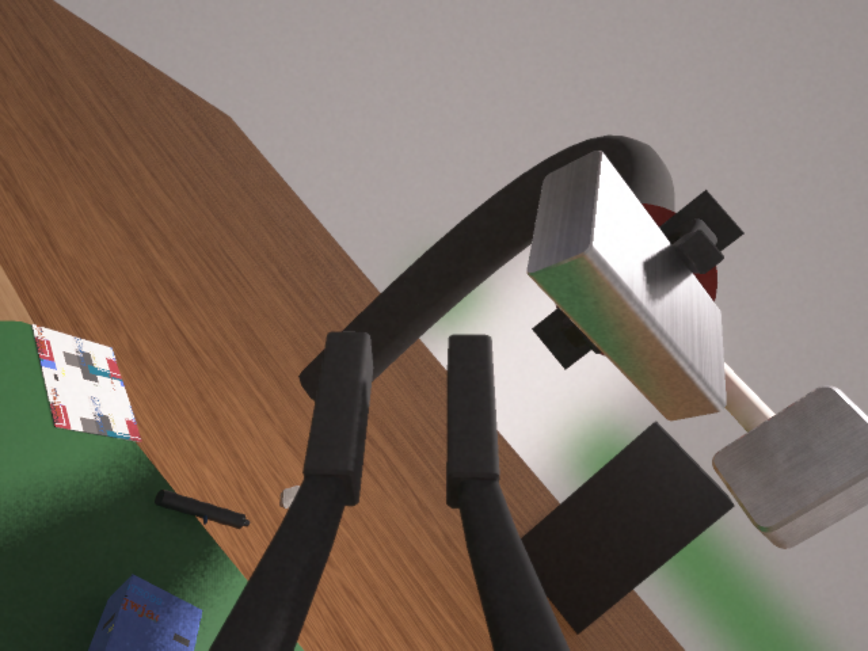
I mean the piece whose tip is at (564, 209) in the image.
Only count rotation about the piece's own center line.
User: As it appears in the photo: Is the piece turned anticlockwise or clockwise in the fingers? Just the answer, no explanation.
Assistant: clockwise

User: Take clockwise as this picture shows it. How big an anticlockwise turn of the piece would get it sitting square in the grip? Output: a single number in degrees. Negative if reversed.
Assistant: +30

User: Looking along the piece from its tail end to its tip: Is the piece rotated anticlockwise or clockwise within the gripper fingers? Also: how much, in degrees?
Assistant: anticlockwise, 30°

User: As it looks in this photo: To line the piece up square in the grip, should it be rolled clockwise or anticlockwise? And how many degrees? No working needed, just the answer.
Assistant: anticlockwise, 30°
